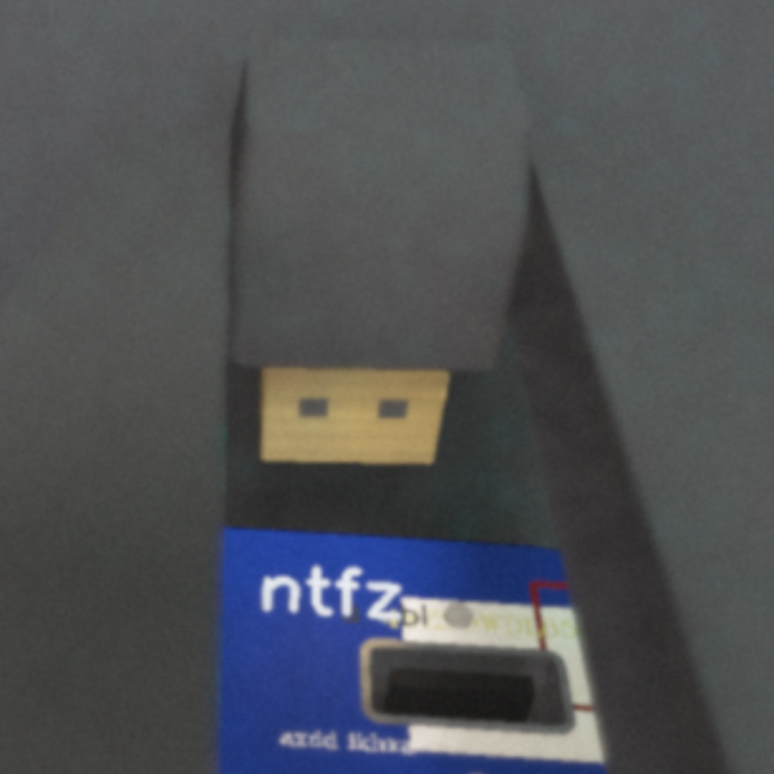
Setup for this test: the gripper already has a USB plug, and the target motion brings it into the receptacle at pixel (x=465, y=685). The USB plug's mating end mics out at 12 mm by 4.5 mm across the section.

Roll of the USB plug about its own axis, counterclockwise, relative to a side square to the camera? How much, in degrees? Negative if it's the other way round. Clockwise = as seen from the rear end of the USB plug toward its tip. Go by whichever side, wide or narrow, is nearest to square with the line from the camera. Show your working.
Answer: Across its tip, its midline runs from (260, 437) to (430, 440)
Square to the camera, that would run from (261, 428) to (430, 449)
So it's rolled about 8° counterclockwise
=> 8

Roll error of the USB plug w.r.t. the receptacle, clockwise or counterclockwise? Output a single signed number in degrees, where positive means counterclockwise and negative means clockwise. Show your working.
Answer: Across its tip, its midline runs from (260, 437) to (430, 440)
Matched to the receptacle, that would run from (260, 435) to (430, 443)
So it's rolled about 2° counterclockwise
=> 2

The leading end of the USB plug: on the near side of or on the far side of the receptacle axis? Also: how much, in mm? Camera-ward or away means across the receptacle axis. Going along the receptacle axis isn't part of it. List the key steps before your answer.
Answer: Tip at (345, 439), receptacle at (465, 685)
Gap along the axis ≈ 9.0 mm
Pushed straight in, it lands at (335, 522)
Its miss has a component of 131.8 px to the far side
Scale that way ≈ 11.51 px/mm
Offset = 131.8 / 11.51 = 11.5 mm
=> far side, 11.5 mm

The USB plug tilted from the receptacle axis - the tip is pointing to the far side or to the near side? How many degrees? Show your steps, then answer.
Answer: Tip at (345, 439)
20 mm back along its center line: (368, 219)
If it were straight, that would be at (371, 210)
The difference has a component of 9.3 px to the near side
At about 9.73 px/mm, that's 9.3 / 9.73 = 1.0 mm
Its rear end leans asin(1.0 / 20) = 3° that way, so its tip points to the far side
=> far side, 3°
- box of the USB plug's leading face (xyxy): [260, 413, 433, 465]
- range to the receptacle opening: 8.8 cm
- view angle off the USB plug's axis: 41°
